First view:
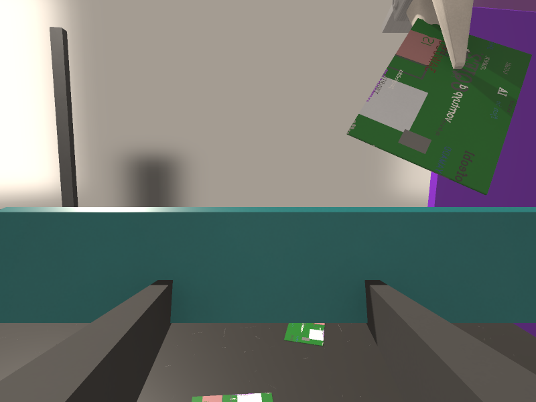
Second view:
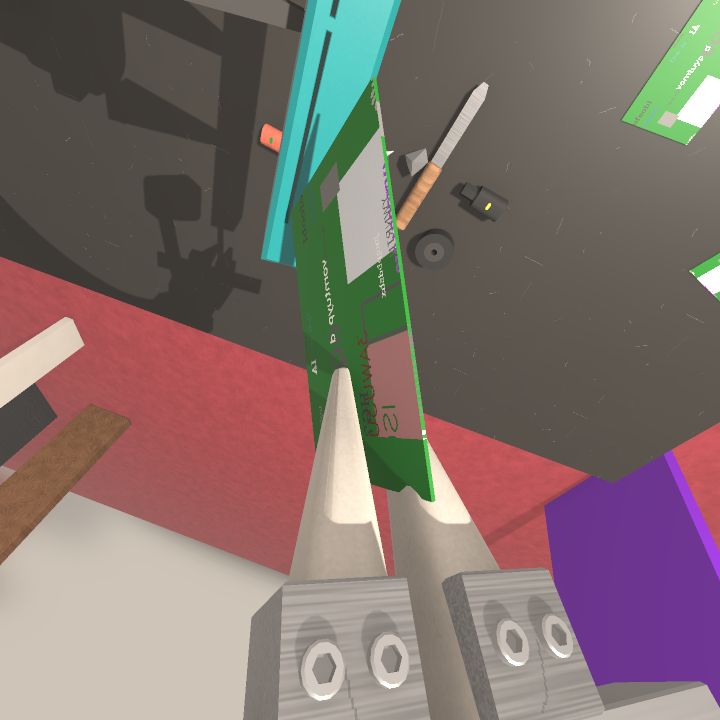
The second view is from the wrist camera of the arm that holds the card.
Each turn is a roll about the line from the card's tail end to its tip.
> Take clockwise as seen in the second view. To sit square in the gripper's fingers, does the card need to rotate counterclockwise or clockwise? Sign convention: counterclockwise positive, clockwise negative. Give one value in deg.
9

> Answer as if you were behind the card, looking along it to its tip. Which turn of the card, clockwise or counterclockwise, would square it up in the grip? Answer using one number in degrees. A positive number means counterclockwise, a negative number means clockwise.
9

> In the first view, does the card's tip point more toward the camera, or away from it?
Toward

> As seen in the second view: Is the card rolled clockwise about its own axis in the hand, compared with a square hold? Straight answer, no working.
Yes
